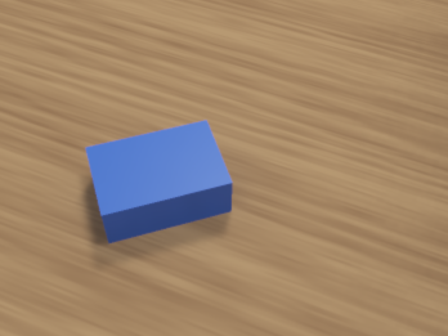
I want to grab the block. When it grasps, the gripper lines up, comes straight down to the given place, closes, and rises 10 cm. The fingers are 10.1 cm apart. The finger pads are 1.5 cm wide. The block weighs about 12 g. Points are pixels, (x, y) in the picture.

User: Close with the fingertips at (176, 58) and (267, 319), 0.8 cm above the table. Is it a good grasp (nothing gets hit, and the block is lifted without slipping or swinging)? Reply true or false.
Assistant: true
